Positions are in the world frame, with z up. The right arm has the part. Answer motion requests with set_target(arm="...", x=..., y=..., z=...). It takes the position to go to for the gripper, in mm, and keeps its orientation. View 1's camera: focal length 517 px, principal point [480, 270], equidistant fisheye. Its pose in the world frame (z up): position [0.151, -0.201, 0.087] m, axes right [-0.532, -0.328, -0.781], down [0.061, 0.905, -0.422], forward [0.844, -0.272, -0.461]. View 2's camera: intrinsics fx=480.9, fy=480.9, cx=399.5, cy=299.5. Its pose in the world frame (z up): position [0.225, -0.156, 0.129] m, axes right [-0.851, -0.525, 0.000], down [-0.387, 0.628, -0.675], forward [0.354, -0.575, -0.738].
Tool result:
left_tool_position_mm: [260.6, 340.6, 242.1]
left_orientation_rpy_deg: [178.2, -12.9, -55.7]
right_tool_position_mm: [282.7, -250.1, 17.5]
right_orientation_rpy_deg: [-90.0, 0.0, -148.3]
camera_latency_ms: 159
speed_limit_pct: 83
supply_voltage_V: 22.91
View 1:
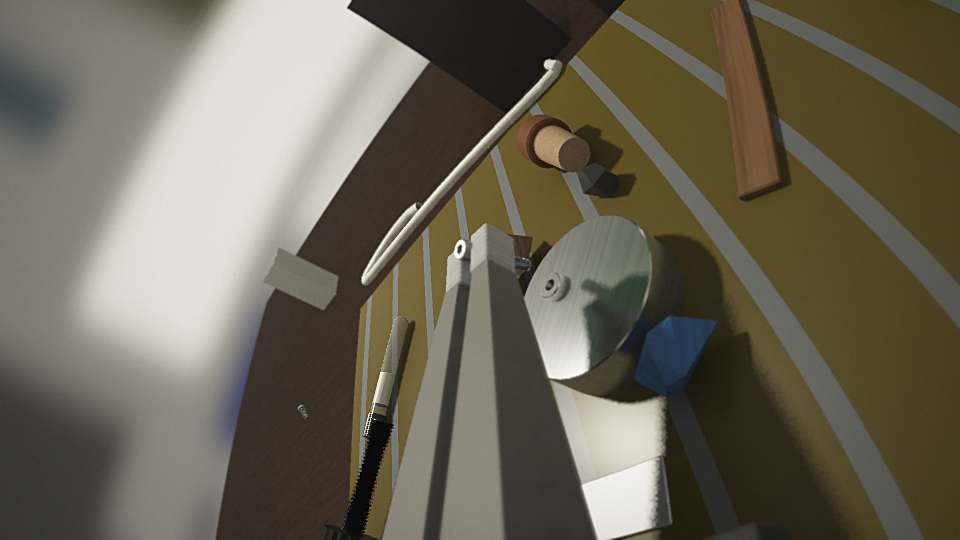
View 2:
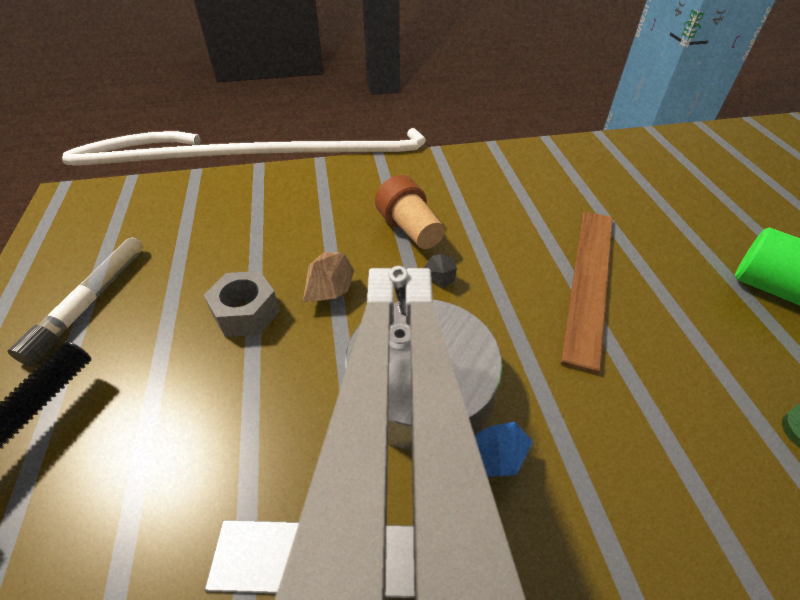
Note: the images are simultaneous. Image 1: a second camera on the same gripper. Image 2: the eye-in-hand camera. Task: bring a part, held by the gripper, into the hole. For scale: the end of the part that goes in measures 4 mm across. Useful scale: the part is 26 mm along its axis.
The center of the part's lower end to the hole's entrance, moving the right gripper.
set_target(arm="right", x=284.1, y=-248.6, z=5.5)

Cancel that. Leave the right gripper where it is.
set_target(arm="right", x=282.7, y=-250.1, z=17.5)
